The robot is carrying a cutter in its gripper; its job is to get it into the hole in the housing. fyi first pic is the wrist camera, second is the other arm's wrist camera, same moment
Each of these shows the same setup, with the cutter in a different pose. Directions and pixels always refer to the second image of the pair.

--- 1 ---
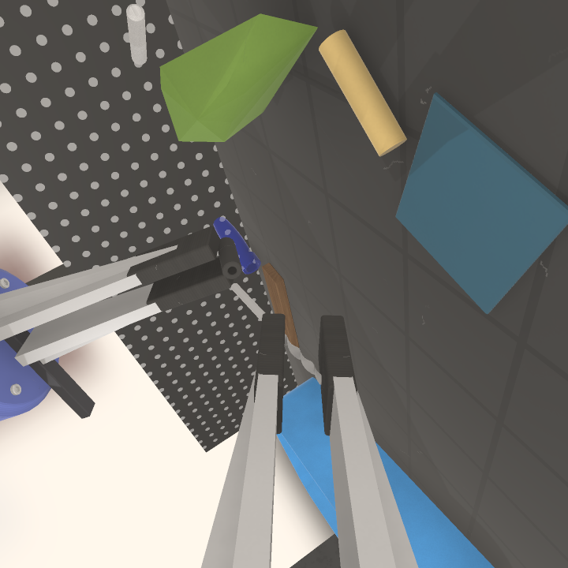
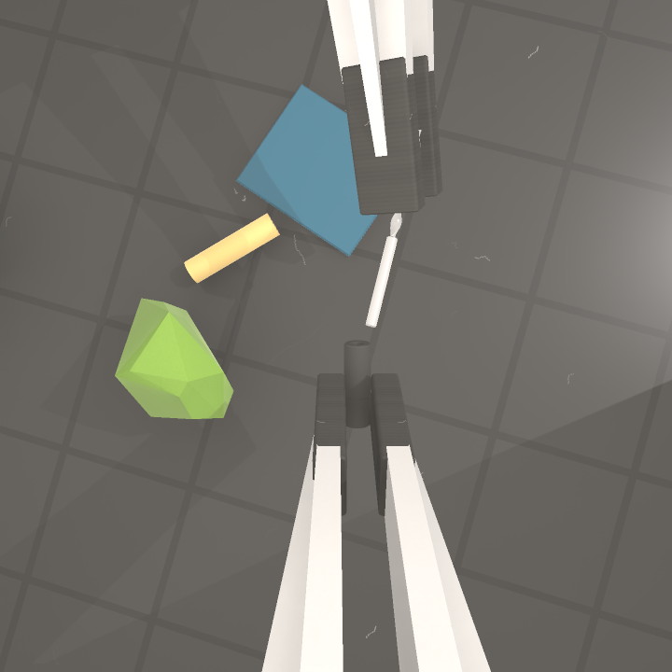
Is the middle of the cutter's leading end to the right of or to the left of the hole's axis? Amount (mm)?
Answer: 3.5 mm right
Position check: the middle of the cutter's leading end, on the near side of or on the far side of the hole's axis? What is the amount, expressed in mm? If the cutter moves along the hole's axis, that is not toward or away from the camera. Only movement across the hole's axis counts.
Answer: 1.5 mm to the near side
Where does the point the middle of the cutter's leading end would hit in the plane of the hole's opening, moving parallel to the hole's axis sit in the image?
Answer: (370, 344)

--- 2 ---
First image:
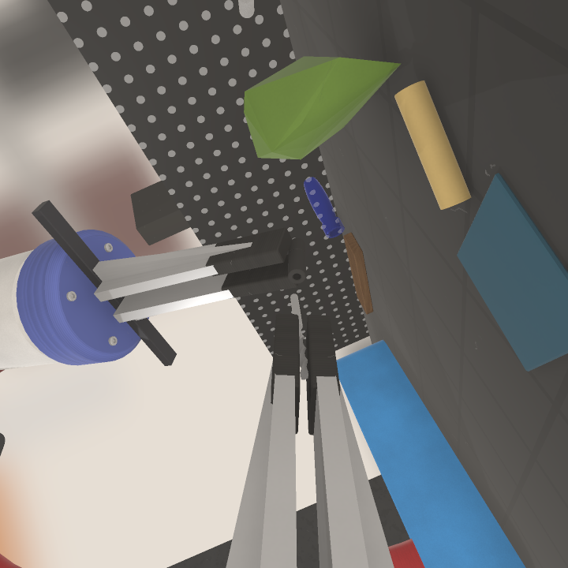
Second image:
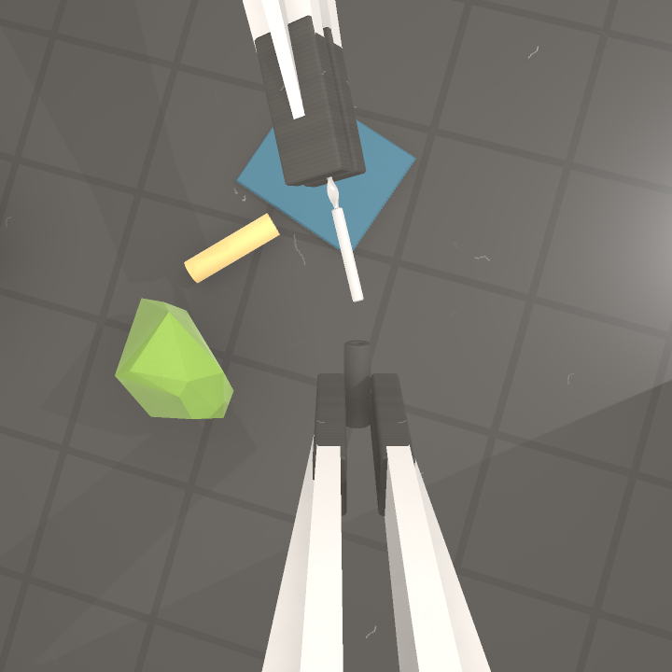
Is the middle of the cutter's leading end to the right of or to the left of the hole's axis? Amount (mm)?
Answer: 0.1 mm right
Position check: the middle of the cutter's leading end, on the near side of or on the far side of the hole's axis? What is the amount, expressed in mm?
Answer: 1.3 mm to the near side
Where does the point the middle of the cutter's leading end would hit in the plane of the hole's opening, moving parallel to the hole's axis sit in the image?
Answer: (358, 344)

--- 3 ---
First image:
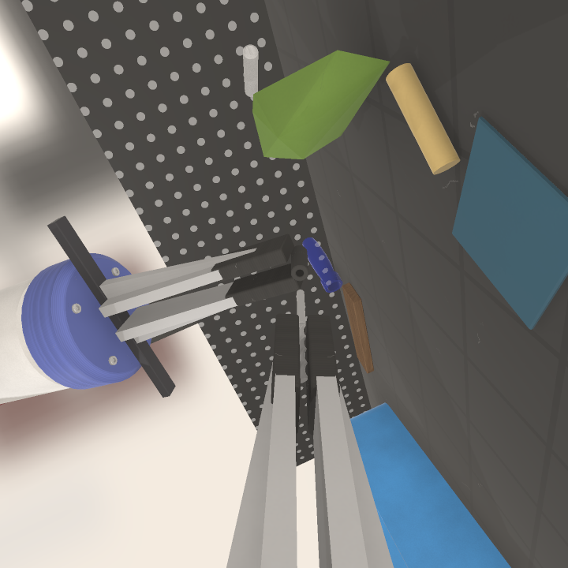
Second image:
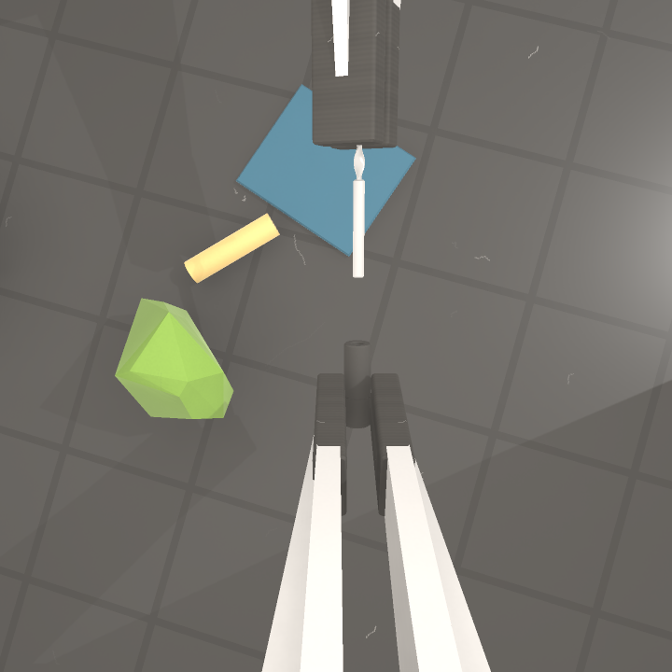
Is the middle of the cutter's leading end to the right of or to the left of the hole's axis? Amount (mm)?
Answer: 0.0 mm
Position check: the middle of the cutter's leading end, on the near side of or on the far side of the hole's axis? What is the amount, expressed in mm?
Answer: 0.0 mm
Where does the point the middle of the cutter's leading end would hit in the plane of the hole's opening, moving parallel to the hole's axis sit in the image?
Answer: (357, 343)
